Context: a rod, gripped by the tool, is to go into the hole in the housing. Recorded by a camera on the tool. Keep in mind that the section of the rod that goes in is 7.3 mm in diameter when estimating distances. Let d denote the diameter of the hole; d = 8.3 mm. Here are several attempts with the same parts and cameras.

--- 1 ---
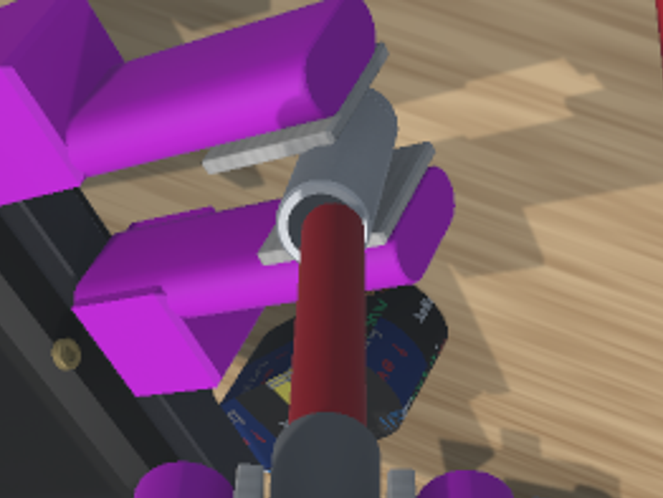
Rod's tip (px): [333, 232]
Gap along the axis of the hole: 0.6 mm

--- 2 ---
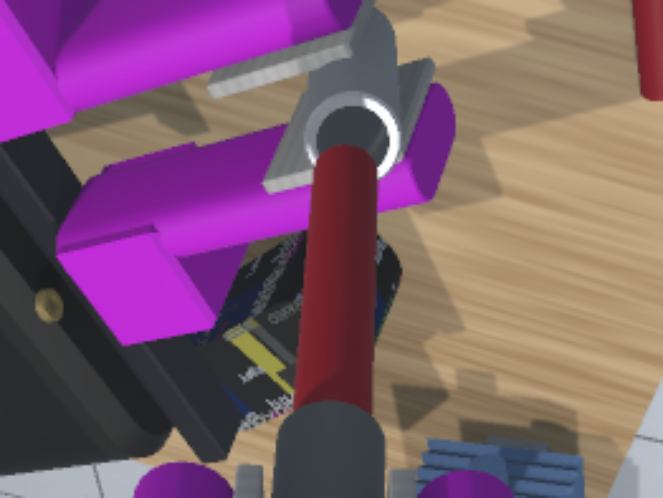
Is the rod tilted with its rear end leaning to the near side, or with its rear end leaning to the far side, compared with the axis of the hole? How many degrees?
Far side, 7 degrees
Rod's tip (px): [345, 174]
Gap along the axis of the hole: 3.8 mm
